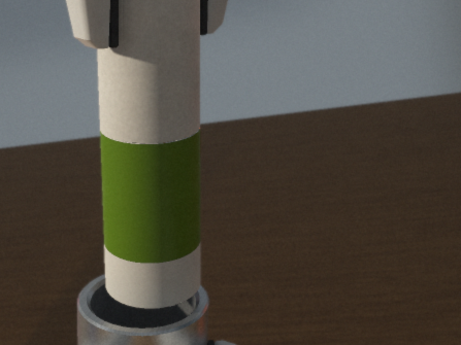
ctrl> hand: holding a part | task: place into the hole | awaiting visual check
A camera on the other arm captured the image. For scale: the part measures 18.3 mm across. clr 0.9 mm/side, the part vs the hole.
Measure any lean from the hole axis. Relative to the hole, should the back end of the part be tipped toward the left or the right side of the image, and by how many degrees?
Toward the right side, 2 degrees

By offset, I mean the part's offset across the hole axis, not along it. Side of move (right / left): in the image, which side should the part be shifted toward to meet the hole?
Left

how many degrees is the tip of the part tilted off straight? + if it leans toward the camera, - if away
-2°

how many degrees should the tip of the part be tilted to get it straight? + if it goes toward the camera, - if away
+2°

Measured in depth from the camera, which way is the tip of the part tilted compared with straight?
Away from the camera

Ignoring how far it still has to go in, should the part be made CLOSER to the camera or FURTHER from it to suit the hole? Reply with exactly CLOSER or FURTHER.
CLOSER

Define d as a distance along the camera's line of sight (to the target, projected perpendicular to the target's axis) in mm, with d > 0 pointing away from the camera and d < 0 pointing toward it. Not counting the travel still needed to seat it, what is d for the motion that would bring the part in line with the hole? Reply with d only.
-2

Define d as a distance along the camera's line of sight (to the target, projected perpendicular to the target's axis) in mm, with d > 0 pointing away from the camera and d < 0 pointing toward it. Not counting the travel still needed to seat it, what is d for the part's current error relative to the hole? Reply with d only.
2
